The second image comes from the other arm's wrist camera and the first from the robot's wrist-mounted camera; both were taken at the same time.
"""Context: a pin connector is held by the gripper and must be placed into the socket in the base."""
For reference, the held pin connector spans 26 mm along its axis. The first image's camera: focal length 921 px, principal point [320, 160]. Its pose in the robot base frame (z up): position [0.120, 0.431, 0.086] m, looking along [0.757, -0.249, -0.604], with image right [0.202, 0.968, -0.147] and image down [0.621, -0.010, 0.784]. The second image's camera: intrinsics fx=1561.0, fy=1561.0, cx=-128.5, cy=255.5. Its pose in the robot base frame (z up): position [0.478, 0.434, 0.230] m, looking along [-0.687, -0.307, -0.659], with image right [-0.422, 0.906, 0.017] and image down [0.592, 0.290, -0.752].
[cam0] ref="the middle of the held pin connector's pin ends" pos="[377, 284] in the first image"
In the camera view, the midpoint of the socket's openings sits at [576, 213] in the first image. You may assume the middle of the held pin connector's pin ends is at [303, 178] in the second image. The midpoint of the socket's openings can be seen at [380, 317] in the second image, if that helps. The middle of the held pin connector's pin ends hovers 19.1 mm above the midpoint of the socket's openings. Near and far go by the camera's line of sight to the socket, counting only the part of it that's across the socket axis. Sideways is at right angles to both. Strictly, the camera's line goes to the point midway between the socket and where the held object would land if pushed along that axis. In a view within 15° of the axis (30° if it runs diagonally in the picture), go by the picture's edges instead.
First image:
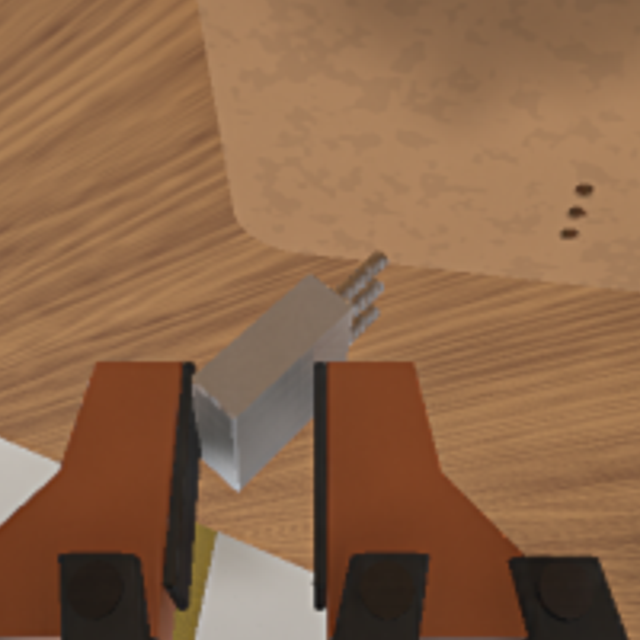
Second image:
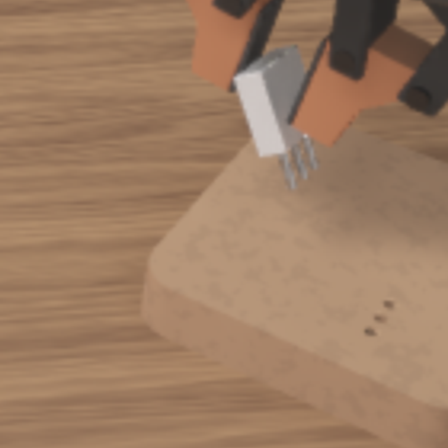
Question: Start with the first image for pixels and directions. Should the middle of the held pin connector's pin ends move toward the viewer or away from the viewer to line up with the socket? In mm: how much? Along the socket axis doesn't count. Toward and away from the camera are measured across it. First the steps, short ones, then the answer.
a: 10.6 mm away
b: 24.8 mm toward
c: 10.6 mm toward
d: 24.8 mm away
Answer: The first image: tip at [377, 284], socket at [576, 213]
The second image: tip at [303, 178], socket at [380, 317]
Let g be the gap along the axis, d the offset away from the first image's camera, and s the offset to the right in the first image
s ≈ -23.7 mm
In the first image it looks 8.0 mm out along the axis: 0.82 g + 0.57 d + 0.07 s = 8.0
In the second image it looks 22.9 mm out along the axis: 0.76 g - 0.65 d - 0.06 s = 22.9
Solving: g = 19.2 mm, d = -10.6 mm
Answer: a

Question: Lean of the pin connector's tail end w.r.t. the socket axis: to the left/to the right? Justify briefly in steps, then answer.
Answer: Tip at [377, 284]
20 mm back along its center line: [256, 399]
If it were straight, that would be at [356, 453]
The difference has a component of 101.9 px to the left
At about 9.56 px/mm, that's 101.9 / 9.56 = 10.7 mm
Its tail end leans asin(10.7 / 20) = 32° that way, so its tip points to the right
Answer: Left

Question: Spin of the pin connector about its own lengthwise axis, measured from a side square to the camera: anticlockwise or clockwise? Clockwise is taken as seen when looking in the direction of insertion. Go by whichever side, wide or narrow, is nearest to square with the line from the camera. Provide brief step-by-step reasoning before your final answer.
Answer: Across its tip, its midline runs from [371, 280] to [383, 289]
Square to the camera, that would run from [372, 278] to [383, 290]
So it's rolled about 21° anticlockwise
Answer: Anticlockwise

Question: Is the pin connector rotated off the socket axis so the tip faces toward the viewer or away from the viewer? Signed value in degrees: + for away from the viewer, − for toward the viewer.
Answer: +11

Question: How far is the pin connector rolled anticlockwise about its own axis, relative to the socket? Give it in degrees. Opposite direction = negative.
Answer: -2

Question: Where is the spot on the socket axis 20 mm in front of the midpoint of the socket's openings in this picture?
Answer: [580, 350]

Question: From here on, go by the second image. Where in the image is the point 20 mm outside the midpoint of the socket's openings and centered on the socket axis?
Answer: [404, 243]

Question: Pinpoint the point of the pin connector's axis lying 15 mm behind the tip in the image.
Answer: [281, 110]

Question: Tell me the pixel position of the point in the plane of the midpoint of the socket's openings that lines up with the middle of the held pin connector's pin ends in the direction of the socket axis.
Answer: [286, 248]

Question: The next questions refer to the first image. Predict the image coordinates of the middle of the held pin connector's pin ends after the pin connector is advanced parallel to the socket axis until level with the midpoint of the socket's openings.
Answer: [394, 155]

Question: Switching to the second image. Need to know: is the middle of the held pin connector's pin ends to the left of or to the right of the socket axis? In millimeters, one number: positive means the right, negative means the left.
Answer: -22.0

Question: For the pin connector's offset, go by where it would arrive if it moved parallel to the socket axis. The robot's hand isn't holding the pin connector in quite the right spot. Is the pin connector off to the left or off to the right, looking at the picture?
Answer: It's off to the left.
